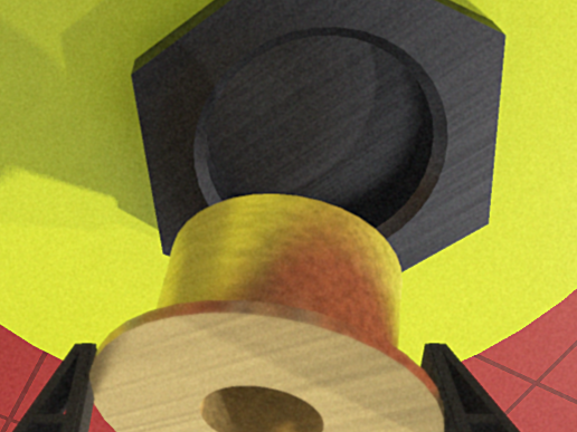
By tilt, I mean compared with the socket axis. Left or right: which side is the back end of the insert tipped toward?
Left
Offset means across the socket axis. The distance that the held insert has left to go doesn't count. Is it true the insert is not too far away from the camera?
No
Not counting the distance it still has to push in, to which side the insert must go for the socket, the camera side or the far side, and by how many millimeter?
To the camera side, 11 mm.
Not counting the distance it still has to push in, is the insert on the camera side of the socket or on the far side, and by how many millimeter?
On the far side, 11 mm.
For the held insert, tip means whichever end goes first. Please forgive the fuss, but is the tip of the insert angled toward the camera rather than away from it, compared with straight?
Yes
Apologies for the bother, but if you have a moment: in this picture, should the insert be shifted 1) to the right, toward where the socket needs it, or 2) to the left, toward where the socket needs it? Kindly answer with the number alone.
1
